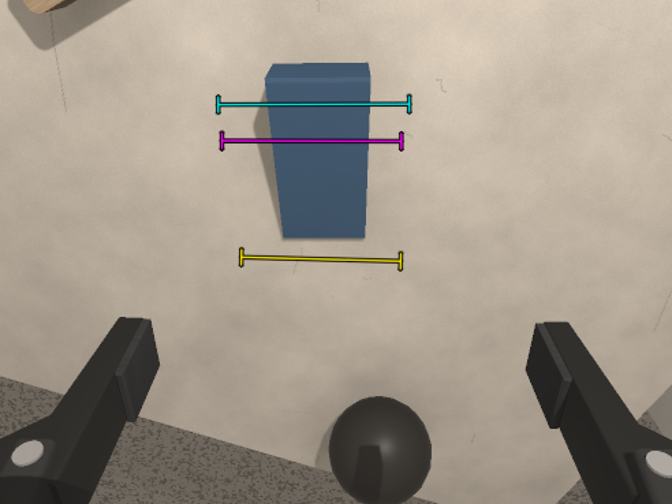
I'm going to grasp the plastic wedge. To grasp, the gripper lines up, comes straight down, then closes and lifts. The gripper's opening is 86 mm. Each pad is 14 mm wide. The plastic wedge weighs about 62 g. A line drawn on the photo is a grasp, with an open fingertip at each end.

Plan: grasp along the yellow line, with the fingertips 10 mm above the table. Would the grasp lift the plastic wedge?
No.
